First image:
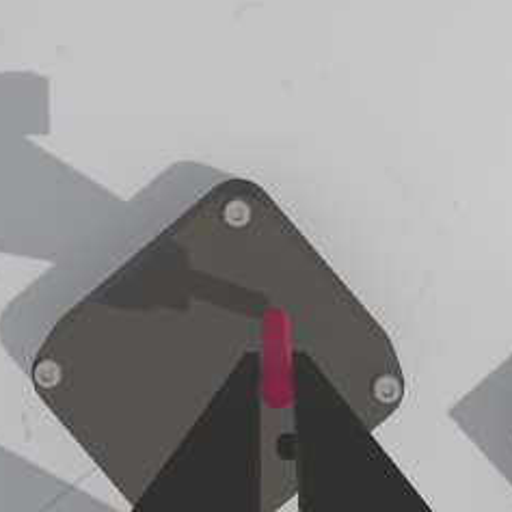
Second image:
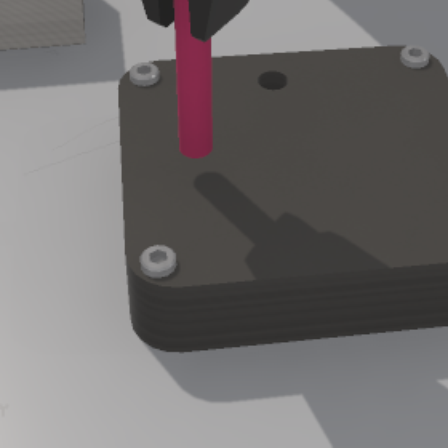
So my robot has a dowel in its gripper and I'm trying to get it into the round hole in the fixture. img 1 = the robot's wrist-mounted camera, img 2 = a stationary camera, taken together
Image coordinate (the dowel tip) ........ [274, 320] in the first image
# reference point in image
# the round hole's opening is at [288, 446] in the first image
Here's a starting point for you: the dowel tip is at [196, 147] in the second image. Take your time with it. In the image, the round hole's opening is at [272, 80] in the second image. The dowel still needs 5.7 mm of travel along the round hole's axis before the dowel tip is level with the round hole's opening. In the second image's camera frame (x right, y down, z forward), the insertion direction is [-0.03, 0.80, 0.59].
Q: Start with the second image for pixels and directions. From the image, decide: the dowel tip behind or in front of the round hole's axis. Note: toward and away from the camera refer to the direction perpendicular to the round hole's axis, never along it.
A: In front
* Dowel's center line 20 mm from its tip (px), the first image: [275, 358]
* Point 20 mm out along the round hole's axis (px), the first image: [290, 496]
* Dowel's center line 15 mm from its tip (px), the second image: [194, 82]
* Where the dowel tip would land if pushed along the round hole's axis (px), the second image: [196, 170]
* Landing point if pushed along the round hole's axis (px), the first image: [274, 311]
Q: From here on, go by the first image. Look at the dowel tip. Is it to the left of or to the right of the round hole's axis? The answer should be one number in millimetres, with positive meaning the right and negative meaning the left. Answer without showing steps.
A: -2
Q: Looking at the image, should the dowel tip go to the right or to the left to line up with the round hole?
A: Right
